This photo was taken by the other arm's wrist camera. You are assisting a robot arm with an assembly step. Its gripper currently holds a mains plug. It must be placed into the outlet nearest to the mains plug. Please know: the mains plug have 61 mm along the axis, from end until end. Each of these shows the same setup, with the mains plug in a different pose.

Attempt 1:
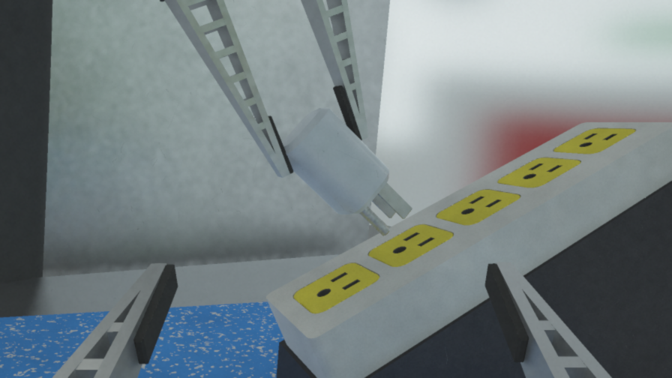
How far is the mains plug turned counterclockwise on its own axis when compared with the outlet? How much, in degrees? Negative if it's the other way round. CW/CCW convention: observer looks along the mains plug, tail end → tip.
+3
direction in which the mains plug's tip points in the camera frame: [0.69, 0.67, 0.26]

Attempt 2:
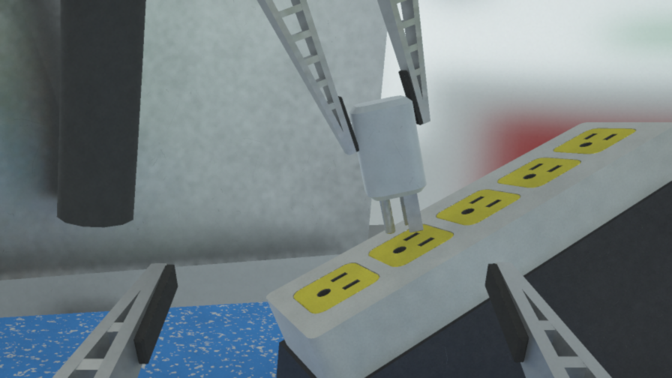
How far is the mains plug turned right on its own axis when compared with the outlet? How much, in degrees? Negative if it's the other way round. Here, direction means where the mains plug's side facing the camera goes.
-22
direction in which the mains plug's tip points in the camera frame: [0.20, 0.96, 0.21]

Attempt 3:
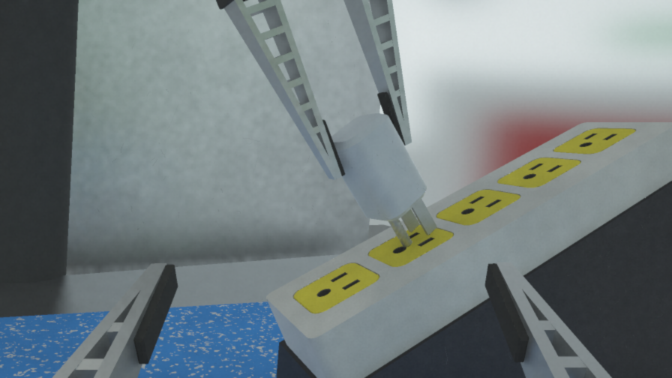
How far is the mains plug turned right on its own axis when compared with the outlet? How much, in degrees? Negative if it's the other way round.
+7
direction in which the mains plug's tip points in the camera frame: [0.50, 0.80, 0.33]

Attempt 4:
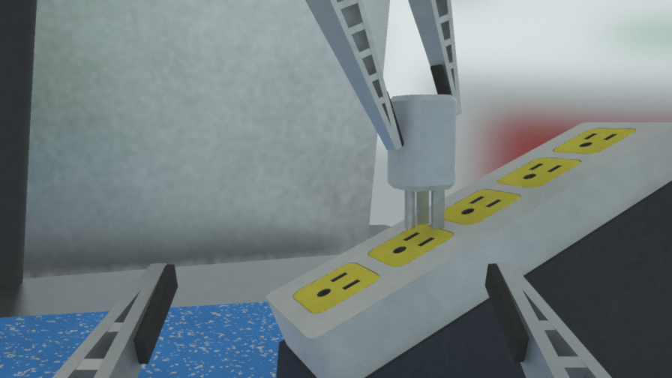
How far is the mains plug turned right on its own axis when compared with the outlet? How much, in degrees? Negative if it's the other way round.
0
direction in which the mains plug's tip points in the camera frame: [0.01, 0.99, 0.12]

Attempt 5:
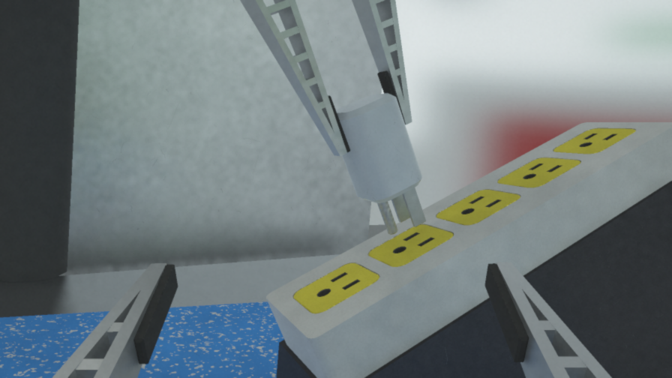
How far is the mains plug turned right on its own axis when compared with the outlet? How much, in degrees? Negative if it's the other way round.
0
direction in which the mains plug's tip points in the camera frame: [0.34, 0.90, 0.26]

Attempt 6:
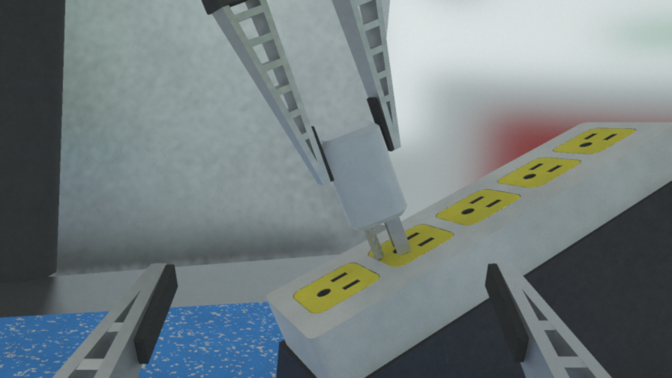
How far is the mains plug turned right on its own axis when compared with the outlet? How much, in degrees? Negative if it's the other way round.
-20
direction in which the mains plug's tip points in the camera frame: [0.35, 0.91, 0.23]

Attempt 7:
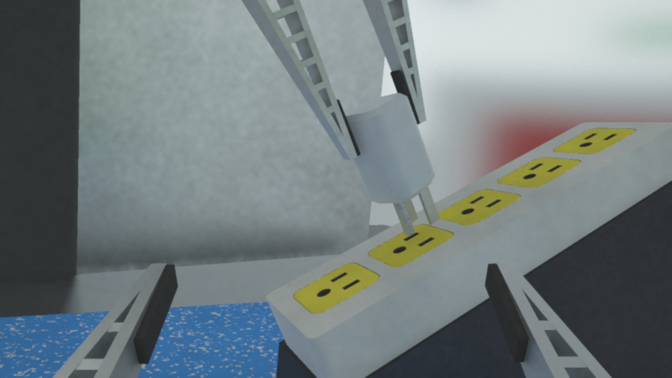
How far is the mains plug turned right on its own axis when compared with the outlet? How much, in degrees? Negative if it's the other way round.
+19
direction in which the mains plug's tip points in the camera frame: [0.37, 0.89, 0.27]

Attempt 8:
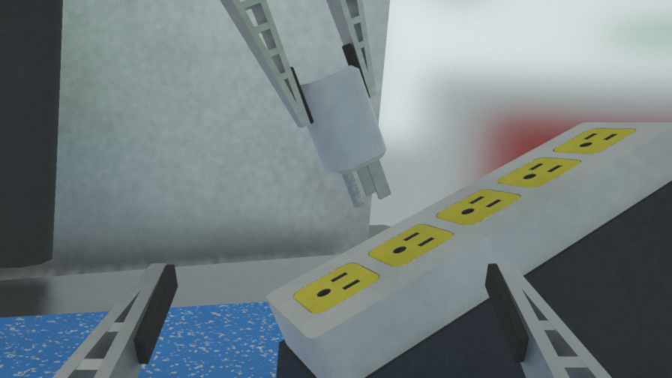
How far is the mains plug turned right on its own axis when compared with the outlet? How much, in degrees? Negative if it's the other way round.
0
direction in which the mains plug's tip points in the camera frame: [0.34, 0.90, 0.26]
